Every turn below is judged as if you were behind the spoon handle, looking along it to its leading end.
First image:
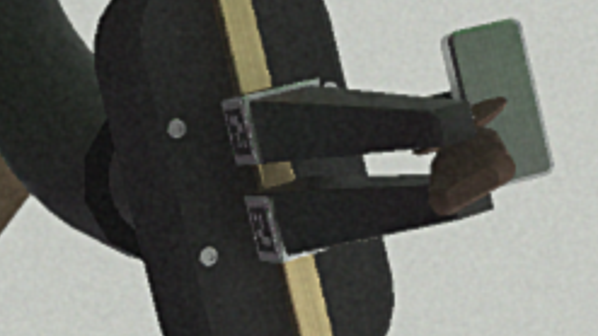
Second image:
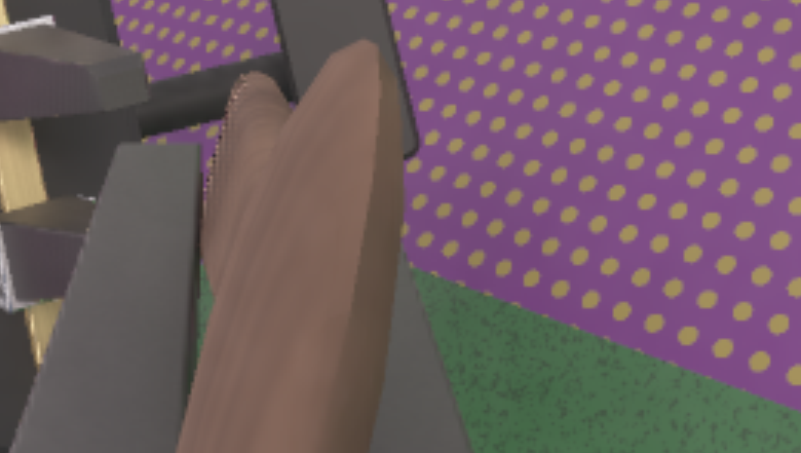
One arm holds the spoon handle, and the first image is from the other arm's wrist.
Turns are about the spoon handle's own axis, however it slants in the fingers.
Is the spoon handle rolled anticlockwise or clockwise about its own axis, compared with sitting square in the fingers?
clockwise
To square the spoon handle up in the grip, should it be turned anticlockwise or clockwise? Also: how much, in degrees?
anticlockwise, 16°
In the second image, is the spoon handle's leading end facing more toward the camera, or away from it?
away
